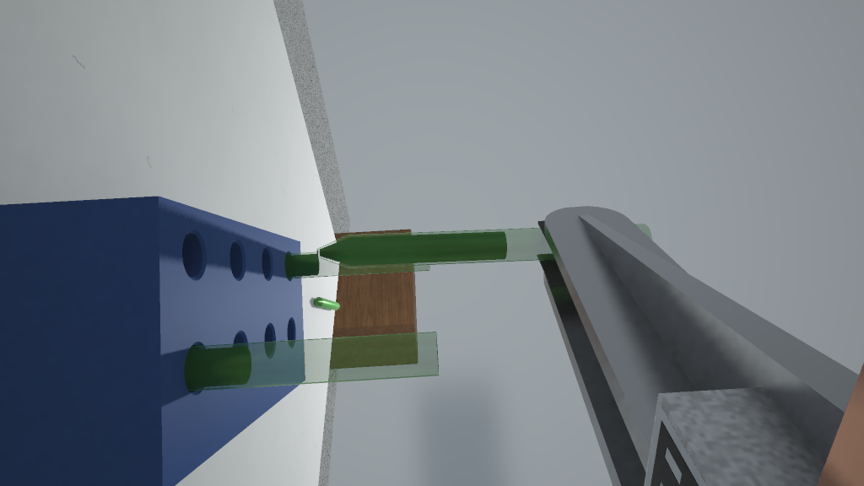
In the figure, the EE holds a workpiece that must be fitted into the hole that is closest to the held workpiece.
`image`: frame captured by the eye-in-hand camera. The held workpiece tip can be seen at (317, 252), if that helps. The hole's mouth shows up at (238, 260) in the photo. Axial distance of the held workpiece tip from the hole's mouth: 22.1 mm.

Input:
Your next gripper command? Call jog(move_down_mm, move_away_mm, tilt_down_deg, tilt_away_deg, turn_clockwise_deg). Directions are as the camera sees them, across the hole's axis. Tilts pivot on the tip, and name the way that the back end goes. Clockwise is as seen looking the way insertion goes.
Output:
jog(0.8, -3.7, -1, -4, 0)

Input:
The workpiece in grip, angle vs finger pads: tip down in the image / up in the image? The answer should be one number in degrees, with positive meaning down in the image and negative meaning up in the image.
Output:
-4
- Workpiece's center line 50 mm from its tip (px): (483, 246)
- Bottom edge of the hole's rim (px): (239, 278)
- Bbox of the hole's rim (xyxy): [230, 241, 245, 278]
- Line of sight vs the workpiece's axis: 81°
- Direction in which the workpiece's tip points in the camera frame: [-1.00, 0.04, -0.08]
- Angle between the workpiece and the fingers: 95°
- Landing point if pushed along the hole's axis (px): (242, 257)
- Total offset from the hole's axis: 3.8 mm
